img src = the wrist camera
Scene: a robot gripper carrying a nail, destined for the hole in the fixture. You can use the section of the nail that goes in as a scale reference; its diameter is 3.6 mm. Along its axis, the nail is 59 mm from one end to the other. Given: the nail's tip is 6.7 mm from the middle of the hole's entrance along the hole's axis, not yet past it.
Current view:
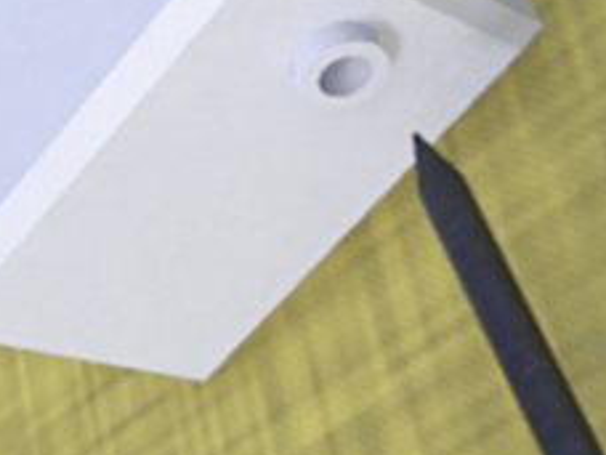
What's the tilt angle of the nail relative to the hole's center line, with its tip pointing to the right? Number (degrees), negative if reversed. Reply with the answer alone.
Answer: 1
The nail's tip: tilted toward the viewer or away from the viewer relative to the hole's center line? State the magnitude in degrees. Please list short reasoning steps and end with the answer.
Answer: Tip at (415, 134)
20 mm back along its center line: (519, 346)
If it were straight, that would be at (526, 351)
The difference has a component of 7.7 px toward the viewer
At about 7.61 px/mm, that's 7.7 / 7.61 = 1.0 mm
Its rear end leans asin(1.0 / 20) = 3° that way, so its tip points away from the viewer
Answer: Away, 3 degrees
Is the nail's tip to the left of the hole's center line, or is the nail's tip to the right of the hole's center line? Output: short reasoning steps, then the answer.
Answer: Tip at (415, 134), hole at (345, 76)
Gap along the axis ≈ 6.7 mm
Pushed straight in, it lands at (381, 68)
Its miss has a component of 36.0 px to the right
Scale that way ≈ 13.78 px/mm
Offset = 36.0 / 13.78 = 2.6 mm
Answer: Right
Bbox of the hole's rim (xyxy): [318, 55, 372, 97]
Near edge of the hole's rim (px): (336, 59)
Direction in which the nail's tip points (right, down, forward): [-0.41, -0.77, 0.49]
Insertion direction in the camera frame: [-0.43, -0.78, 0.45]
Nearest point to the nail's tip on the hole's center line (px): (378, 143)
